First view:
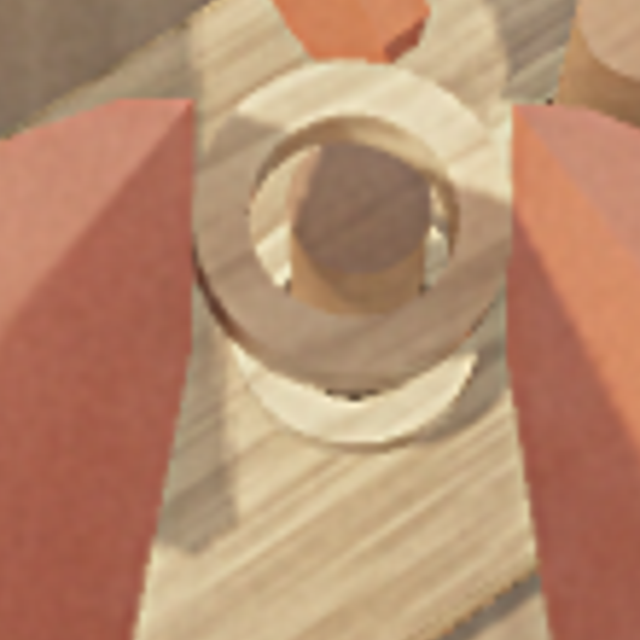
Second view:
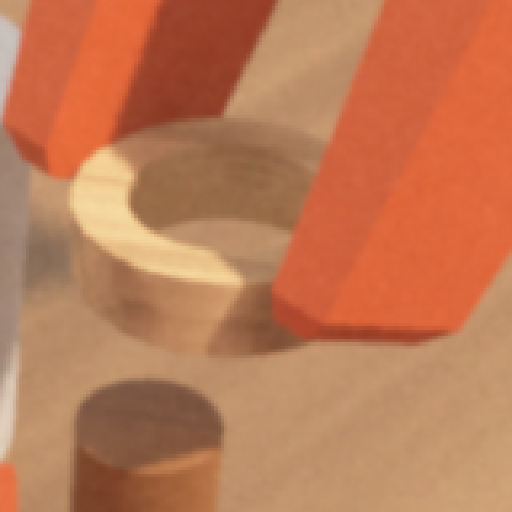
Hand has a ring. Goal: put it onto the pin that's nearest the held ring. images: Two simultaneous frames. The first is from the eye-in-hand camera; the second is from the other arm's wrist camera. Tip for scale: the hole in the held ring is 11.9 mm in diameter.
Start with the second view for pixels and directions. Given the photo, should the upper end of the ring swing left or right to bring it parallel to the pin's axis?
Right

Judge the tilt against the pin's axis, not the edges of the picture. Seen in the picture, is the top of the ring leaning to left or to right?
left

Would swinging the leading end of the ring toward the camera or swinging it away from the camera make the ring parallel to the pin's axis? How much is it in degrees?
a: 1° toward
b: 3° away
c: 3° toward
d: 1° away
b

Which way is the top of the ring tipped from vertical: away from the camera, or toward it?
away

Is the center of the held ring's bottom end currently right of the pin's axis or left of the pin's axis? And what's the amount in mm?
Right, 3.9 mm

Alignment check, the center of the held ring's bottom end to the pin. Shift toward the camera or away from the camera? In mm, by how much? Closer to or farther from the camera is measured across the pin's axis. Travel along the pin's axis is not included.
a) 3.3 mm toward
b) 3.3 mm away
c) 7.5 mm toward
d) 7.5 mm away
a

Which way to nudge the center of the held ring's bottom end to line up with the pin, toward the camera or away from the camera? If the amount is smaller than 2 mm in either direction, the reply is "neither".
Toward
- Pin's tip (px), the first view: [359, 203]
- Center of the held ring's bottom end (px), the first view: [347, 239]
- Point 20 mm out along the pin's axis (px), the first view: [361, 98]
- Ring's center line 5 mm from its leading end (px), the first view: [353, 215]
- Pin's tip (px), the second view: [149, 425]
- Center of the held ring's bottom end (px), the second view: [225, 272]
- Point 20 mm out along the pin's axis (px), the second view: [167, 151]
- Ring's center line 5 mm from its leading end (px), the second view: [227, 201]
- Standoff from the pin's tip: 9.6 mm
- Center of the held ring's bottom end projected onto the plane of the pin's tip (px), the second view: [214, 395]
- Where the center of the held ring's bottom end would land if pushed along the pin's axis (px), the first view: [347, 282]
